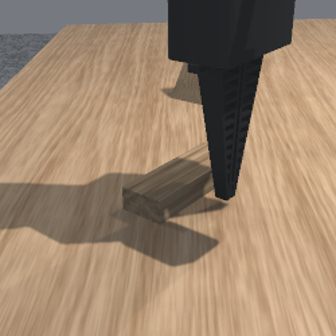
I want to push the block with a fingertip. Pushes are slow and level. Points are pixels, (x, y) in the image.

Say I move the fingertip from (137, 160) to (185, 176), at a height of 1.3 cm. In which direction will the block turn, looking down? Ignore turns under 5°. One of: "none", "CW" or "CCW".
none

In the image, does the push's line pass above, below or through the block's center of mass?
Through it

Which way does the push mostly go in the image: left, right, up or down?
right
